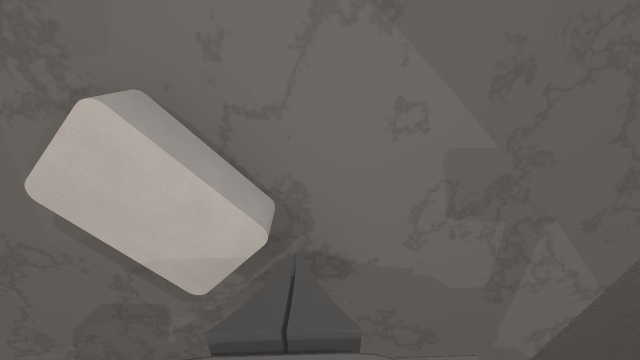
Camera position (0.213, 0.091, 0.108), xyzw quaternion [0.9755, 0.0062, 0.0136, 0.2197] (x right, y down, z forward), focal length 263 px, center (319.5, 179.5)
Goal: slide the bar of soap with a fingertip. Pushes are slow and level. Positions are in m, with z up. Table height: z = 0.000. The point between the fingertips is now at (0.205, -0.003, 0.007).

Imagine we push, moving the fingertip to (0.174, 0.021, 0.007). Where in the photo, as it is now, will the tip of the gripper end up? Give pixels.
(226, 224)

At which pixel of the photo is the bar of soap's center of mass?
(168, 200)

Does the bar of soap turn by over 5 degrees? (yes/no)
no
